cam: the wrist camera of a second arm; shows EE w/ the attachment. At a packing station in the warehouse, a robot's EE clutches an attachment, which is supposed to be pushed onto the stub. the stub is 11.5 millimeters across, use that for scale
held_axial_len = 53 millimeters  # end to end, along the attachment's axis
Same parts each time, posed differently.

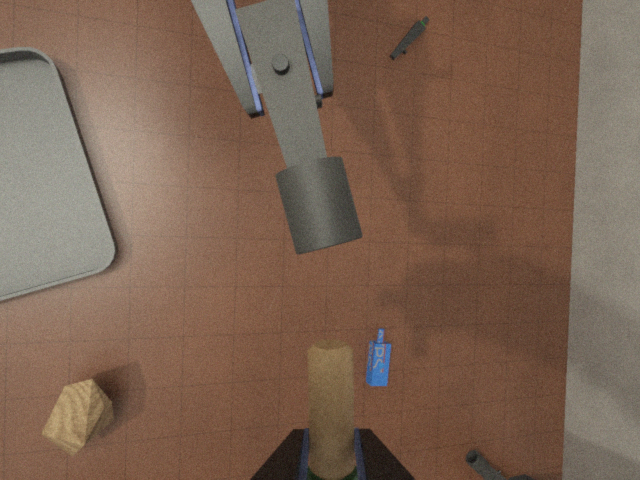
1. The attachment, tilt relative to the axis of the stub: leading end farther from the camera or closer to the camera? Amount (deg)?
Closer, 2 degrees
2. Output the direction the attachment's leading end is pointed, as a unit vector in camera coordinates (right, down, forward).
[0.26, 0.97, 0.01]

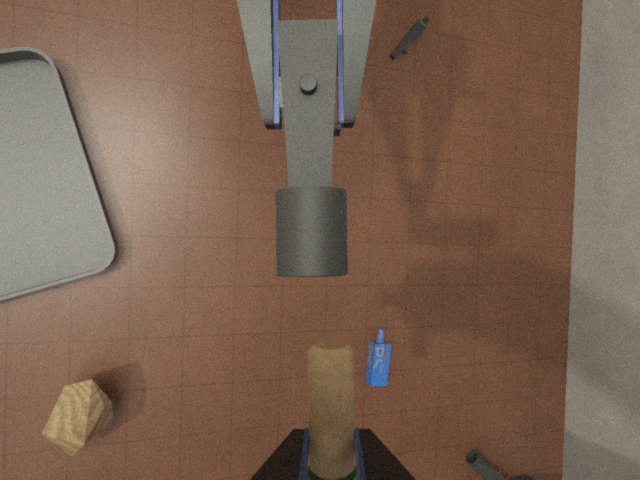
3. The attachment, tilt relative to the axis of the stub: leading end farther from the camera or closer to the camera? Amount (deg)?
Closer, 5 degrees
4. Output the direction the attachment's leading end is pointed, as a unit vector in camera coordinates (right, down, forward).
[0.01, 1.00, -0.03]

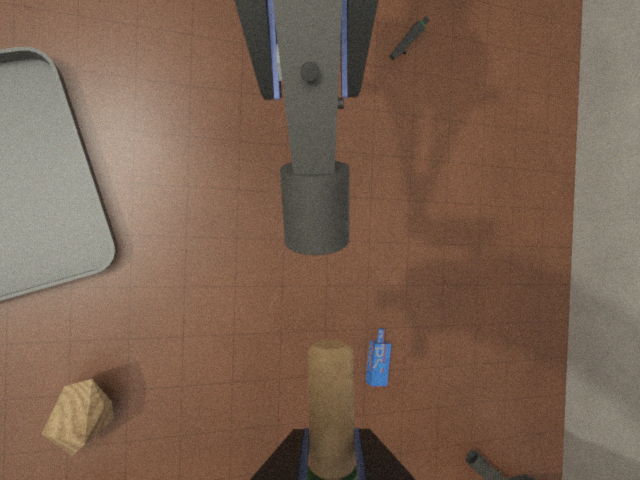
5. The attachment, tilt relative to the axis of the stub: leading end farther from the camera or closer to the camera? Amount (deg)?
Farther, 20 degrees
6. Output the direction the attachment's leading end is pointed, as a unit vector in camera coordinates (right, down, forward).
[0.03, 0.92, 0.40]

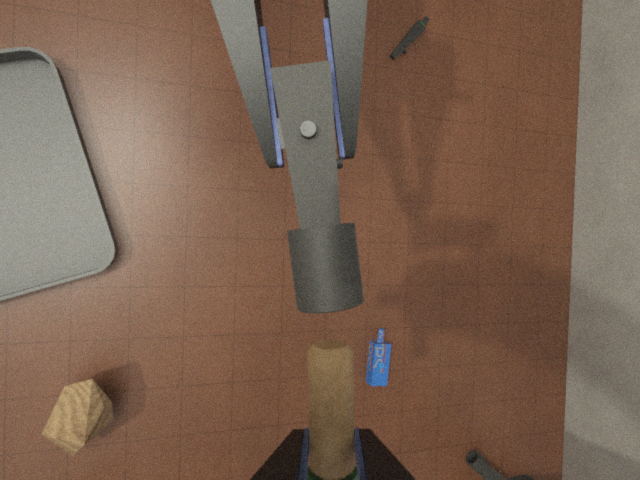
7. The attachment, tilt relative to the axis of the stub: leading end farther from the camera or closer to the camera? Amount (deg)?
0 degrees
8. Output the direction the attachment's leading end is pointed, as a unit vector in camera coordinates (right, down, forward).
[0.12, 0.99, 0.05]

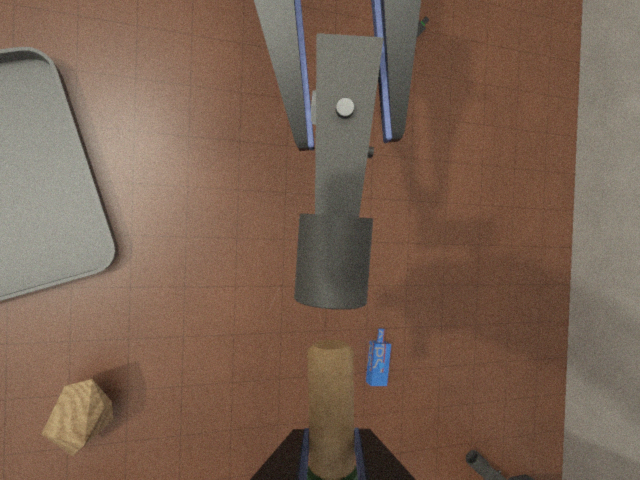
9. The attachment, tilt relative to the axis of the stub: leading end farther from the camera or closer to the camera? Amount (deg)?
0 degrees
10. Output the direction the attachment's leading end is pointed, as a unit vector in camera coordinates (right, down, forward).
[-0.07, 1.00, 0.07]

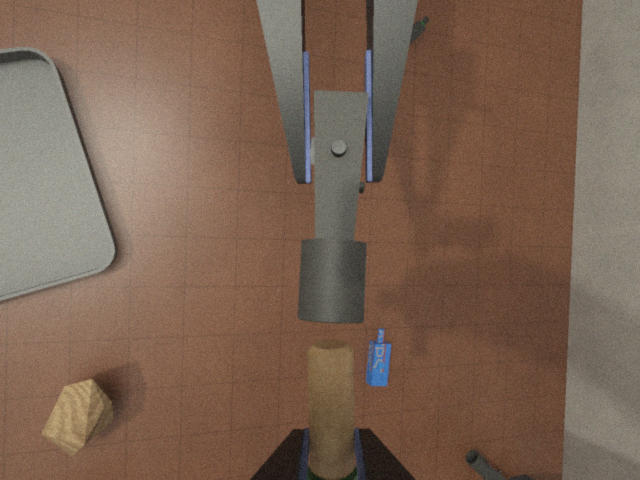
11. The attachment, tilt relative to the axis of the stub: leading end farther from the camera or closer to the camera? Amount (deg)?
Closer, 10 degrees
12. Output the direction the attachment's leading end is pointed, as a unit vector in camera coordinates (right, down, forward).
[-0.05, 0.99, -0.11]

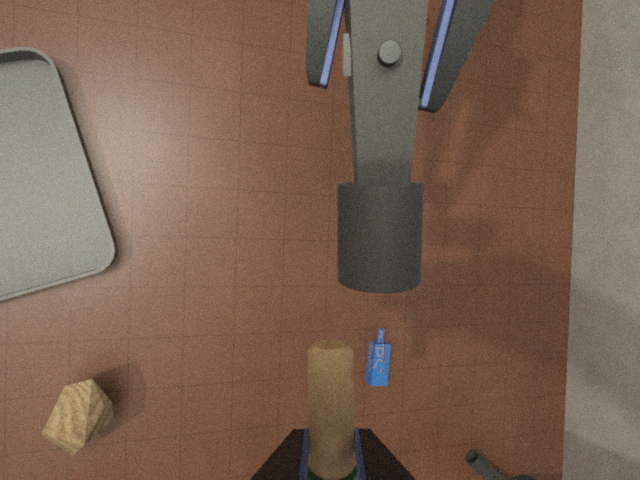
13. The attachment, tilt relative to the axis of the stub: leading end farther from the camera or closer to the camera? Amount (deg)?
Farther, 7 degrees
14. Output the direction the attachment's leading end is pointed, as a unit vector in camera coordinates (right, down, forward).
[0.01, 0.98, 0.19]

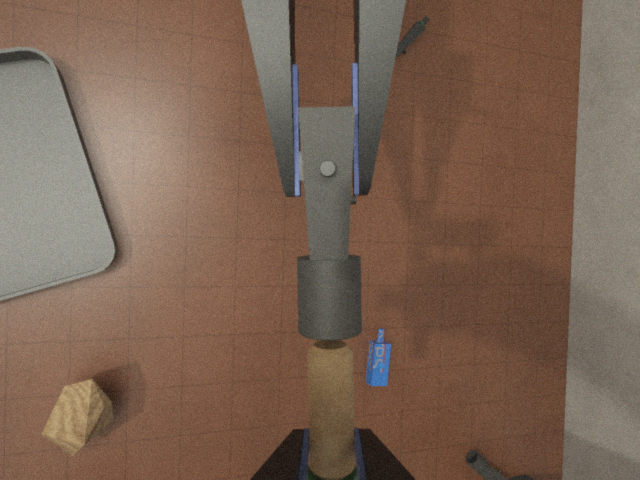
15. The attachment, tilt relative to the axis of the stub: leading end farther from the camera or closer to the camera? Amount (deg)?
0 degrees
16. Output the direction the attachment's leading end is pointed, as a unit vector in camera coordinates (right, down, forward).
[0.02, 1.00, 0.06]
